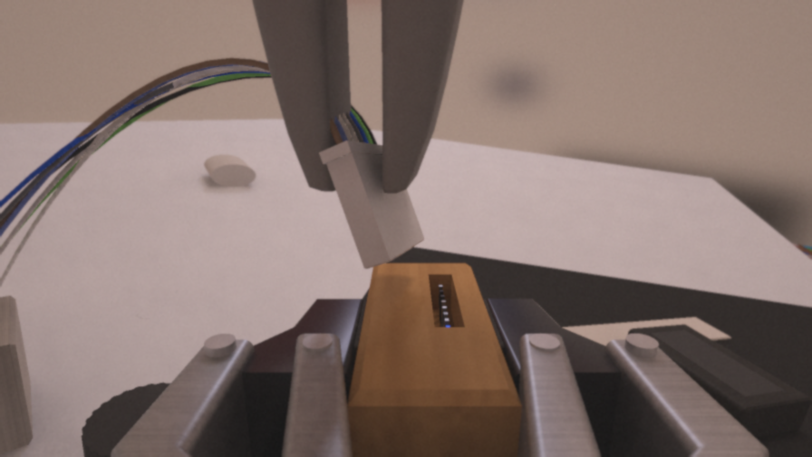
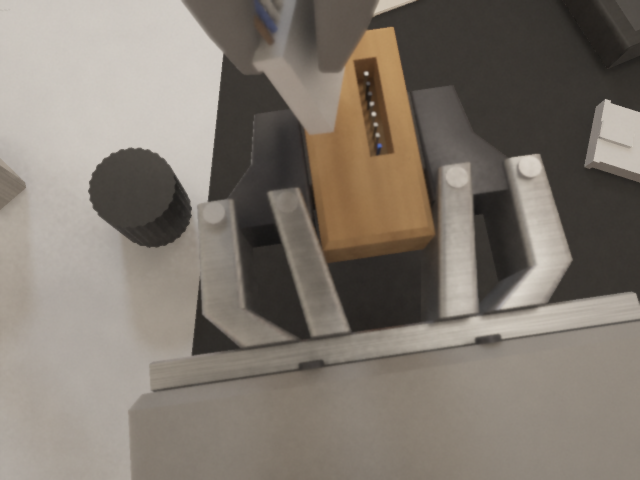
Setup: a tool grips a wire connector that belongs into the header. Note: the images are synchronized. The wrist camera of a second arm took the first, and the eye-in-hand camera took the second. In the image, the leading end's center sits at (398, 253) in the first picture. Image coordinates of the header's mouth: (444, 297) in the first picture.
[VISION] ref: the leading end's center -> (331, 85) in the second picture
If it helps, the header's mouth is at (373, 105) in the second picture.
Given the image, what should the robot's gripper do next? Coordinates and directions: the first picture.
Swing the wire connector's back end 20° right and 15° to the near side, pivoting on its leading end. Turn it 15° counterclockwise, as seen from its back end. Move the wire connector 9.0 mm right and 0.6 mm to the near side. Then guide it straight in.
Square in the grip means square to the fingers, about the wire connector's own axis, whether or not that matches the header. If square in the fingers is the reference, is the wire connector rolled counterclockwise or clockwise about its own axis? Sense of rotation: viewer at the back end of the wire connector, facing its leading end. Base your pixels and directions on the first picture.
clockwise
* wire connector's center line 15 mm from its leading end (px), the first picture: (372, 179)
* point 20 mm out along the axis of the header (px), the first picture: (447, 198)
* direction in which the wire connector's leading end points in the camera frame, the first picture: [0.34, 0.94, 0.03]
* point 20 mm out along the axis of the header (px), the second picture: (381, 50)
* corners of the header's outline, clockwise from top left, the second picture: (353, 60), (376, 56), (394, 153), (370, 156)
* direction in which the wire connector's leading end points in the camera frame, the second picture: [0.40, 0.40, 0.83]
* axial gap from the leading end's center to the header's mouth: 8.9 mm
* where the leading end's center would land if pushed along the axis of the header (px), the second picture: (331, 107)
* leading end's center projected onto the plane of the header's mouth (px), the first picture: (398, 295)
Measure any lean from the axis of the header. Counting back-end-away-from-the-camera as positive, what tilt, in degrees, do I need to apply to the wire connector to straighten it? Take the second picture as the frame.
-11 degrees
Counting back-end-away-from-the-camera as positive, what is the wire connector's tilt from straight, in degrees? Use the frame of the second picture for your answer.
11 degrees
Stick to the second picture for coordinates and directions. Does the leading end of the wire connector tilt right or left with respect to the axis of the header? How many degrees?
22° right
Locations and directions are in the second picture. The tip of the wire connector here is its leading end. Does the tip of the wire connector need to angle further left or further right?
Further left
